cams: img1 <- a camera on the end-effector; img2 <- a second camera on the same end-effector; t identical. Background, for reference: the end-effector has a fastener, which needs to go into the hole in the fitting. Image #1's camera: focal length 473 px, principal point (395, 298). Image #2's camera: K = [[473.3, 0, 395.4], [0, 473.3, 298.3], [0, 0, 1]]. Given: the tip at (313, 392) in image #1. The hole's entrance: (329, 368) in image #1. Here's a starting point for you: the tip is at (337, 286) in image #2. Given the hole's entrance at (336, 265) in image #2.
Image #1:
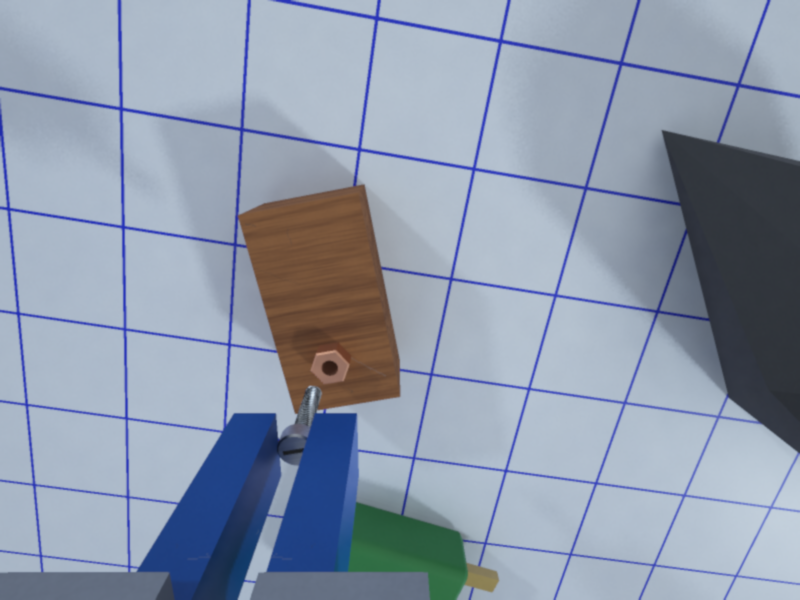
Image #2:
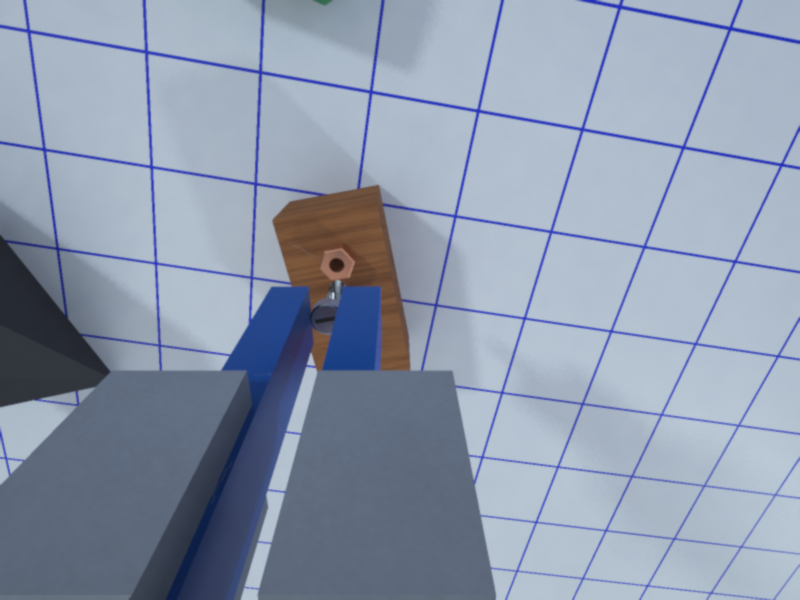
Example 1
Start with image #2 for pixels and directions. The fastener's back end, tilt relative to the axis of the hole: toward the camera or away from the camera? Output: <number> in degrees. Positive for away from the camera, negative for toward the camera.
-2
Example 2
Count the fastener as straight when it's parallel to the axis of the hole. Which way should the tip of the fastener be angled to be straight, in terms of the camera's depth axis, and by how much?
Toward the camera, 2°
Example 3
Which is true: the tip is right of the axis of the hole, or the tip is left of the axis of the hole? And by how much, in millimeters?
2 mm right
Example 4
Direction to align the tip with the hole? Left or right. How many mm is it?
2 mm left
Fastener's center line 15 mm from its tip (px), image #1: (301, 431)
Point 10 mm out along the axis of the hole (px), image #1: (324, 386)
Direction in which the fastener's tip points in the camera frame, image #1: [0.00, -0.35, 0.94]
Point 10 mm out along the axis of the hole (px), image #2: (332, 277)
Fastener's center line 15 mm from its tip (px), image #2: (330, 308)
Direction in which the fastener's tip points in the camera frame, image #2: [0.00, -0.37, 0.93]
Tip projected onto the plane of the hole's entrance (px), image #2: (343, 267)
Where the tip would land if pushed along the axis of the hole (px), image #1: (322, 365)
